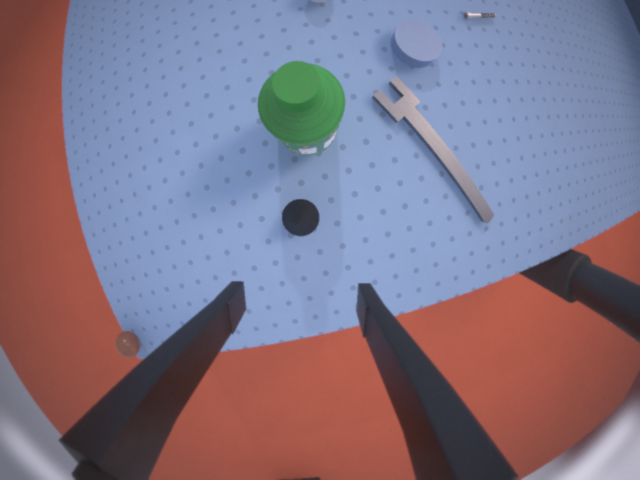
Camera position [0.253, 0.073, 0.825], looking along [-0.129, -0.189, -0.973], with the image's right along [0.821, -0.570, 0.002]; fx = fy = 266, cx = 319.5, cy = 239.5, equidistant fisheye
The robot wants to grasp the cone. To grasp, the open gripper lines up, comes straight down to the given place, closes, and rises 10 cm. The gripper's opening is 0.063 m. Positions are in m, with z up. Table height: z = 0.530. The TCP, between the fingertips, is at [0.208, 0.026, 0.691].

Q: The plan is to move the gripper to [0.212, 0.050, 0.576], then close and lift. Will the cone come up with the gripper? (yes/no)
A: no

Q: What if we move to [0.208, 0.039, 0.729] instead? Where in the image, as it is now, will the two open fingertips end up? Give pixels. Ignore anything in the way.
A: [205, 307] and [351, 312]

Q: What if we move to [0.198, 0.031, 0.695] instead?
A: [226, 299] and [338, 303]

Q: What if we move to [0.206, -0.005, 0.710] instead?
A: [271, 354] and [387, 354]

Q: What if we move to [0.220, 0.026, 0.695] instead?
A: [259, 287] and [376, 289]
